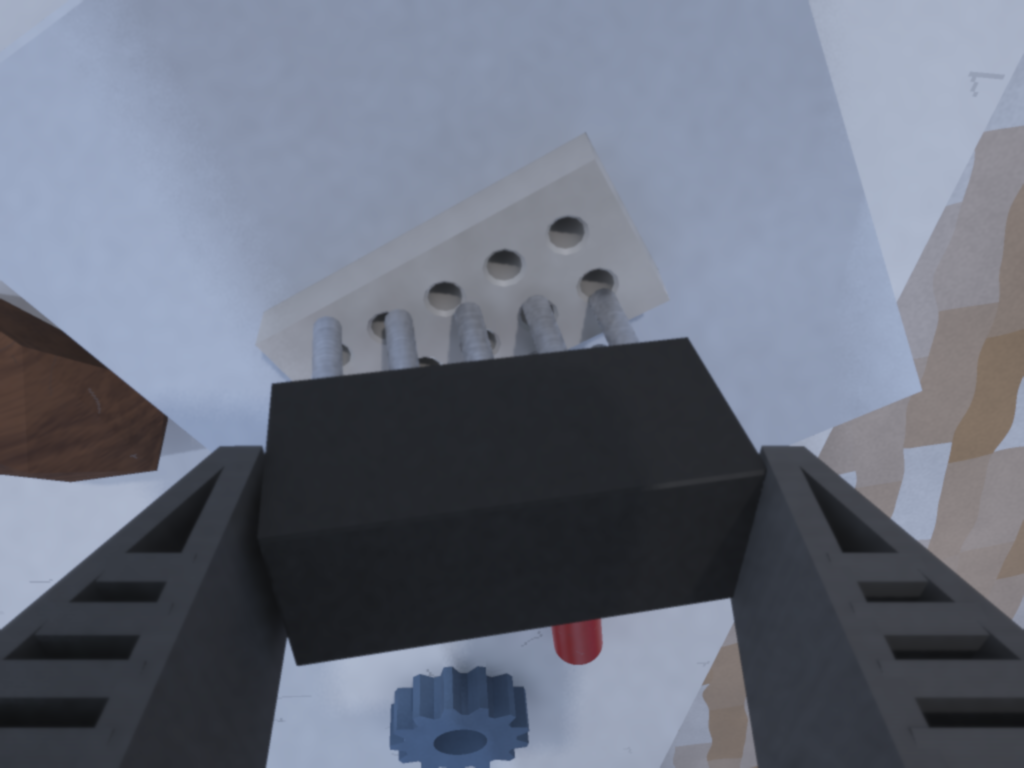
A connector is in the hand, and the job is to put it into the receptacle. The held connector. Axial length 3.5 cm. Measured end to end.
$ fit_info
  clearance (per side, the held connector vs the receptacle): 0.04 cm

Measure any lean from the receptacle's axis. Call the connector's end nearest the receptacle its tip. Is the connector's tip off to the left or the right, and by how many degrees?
The left, 6°

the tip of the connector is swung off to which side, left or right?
left

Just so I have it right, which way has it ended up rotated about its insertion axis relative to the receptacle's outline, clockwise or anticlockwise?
Clockwise

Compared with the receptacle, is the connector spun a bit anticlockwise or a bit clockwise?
clockwise

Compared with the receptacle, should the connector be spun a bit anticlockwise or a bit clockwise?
anticlockwise

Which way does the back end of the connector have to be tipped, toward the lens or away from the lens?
Away from the lens

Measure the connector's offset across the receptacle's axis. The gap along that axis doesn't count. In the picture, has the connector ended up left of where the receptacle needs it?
No

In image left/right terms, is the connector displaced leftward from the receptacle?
No

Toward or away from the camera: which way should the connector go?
Toward the camera
